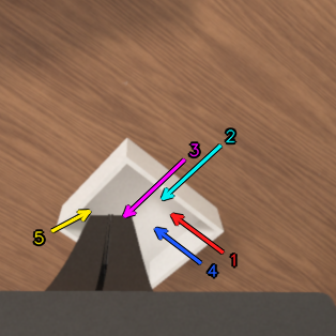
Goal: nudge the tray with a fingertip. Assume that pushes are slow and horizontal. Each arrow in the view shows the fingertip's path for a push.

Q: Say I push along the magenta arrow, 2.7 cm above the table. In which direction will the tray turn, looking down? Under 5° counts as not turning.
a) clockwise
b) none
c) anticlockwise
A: c
